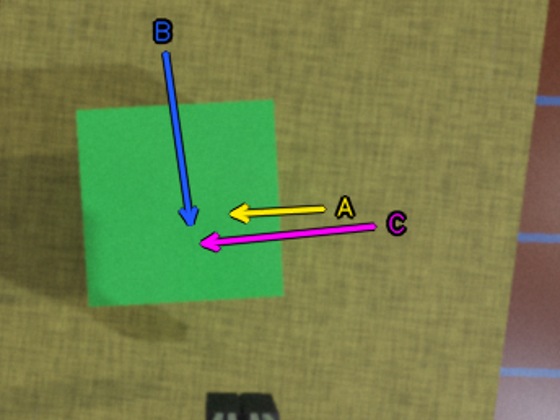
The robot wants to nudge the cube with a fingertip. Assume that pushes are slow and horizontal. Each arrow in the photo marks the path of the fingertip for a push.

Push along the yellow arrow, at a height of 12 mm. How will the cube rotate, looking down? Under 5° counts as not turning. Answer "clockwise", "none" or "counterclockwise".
none
